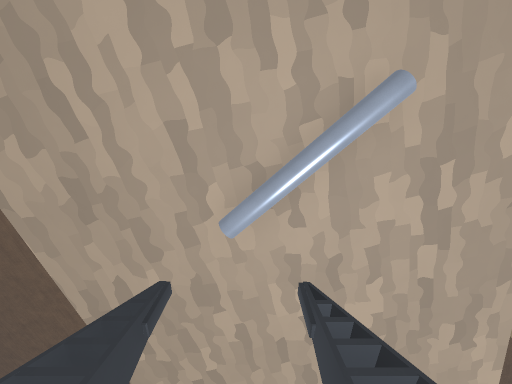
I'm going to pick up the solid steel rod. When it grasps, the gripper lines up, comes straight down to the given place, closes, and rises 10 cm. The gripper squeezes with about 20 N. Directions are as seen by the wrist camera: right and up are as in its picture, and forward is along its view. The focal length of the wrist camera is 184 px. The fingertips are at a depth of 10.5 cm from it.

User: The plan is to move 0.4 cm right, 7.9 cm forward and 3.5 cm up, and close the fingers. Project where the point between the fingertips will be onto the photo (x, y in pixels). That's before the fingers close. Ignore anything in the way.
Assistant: [248, 211]

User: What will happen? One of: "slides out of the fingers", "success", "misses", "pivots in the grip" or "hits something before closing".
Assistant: slides out of the fingers
